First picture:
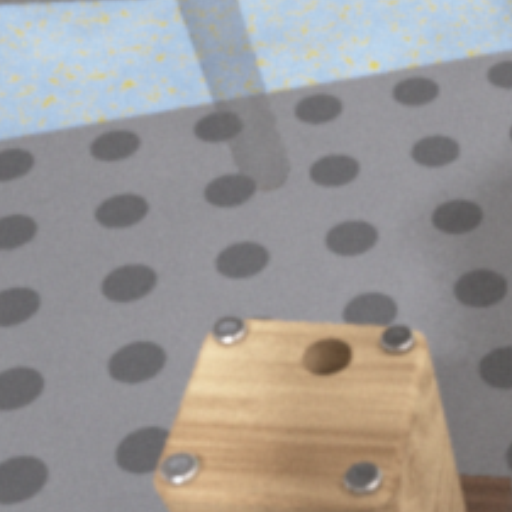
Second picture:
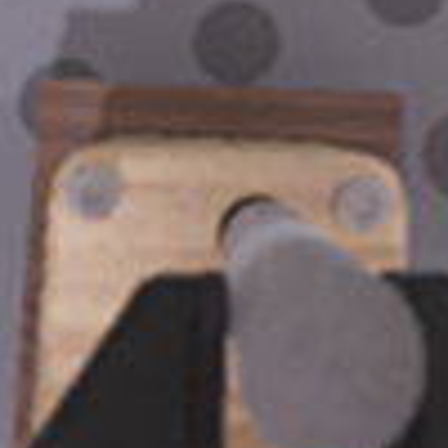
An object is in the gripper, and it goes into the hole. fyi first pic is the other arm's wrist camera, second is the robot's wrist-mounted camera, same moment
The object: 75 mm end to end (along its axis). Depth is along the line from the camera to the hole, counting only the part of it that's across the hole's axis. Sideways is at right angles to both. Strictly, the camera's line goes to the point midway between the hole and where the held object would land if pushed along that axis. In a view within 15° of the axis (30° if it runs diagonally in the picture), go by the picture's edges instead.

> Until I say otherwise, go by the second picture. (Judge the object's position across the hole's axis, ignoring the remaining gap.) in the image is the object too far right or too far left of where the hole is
too far left
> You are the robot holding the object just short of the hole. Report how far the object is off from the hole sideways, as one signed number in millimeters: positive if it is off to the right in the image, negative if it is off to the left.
-1.0 mm
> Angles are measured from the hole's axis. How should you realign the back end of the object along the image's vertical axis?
Tilt it down
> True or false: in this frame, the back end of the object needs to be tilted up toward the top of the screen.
False
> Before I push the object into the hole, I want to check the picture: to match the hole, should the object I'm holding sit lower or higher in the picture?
lower
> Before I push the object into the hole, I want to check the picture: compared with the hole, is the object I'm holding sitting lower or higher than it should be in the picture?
higher
